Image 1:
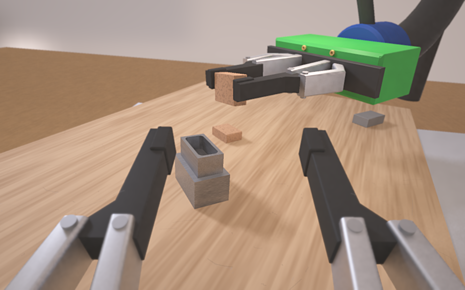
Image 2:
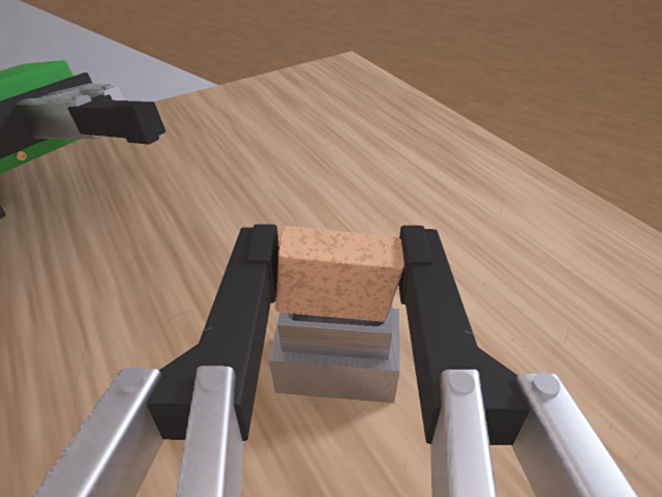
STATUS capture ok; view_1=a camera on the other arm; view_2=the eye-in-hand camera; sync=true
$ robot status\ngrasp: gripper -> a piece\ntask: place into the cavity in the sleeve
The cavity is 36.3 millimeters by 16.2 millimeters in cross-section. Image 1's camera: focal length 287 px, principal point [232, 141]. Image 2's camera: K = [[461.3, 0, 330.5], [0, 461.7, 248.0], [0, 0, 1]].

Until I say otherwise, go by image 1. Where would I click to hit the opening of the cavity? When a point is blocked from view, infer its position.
[201, 144]
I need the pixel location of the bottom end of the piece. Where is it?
[230, 102]
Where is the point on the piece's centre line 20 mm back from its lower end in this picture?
[230, 77]
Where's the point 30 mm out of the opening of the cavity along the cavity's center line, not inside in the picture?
[201, 109]
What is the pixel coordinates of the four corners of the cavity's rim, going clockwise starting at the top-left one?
[184, 137], [202, 135], [219, 152], [199, 156]
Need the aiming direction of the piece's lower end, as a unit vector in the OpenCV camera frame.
[0.00, 0.95, 0.31]
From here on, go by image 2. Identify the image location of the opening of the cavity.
[337, 306]
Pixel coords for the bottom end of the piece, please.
[331, 301]
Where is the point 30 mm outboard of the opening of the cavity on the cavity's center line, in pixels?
[336, 248]
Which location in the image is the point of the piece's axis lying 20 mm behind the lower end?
[341, 253]
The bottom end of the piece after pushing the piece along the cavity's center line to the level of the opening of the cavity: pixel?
[332, 363]
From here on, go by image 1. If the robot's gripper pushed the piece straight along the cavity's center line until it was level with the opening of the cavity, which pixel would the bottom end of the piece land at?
[228, 140]
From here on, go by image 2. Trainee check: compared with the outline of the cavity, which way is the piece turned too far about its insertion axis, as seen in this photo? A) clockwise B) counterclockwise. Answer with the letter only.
B
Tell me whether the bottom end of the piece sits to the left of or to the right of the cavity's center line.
Left
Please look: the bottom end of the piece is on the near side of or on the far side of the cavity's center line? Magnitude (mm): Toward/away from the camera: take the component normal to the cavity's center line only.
Near side, 25 mm
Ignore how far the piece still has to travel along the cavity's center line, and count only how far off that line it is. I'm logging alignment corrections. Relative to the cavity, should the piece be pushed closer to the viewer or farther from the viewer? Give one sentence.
It should be pushed farther from the viewer.
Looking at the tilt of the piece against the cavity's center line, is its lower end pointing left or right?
Left
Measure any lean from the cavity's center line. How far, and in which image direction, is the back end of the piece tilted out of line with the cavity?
8° to the right
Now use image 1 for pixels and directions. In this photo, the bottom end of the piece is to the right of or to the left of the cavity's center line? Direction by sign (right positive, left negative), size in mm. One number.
22
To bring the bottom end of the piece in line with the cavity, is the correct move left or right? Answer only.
Left
